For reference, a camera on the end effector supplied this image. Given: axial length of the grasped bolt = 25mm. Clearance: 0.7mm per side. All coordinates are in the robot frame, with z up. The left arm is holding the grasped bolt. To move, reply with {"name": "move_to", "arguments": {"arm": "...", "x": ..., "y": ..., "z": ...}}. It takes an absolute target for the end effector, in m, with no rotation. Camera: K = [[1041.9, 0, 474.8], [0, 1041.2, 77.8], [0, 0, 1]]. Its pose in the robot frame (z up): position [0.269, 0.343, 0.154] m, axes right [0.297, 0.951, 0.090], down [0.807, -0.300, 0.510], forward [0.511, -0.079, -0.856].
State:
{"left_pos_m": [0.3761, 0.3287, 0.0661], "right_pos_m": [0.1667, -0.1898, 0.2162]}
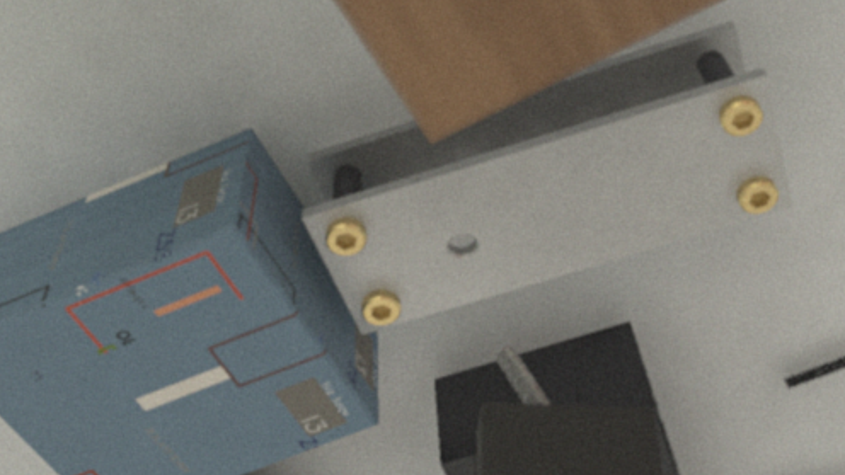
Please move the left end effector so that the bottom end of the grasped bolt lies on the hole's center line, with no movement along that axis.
{"name": "move_to", "arguments": {"arm": "left", "x": 0.3775, "y": 0.3241, "z": 0.0661}}
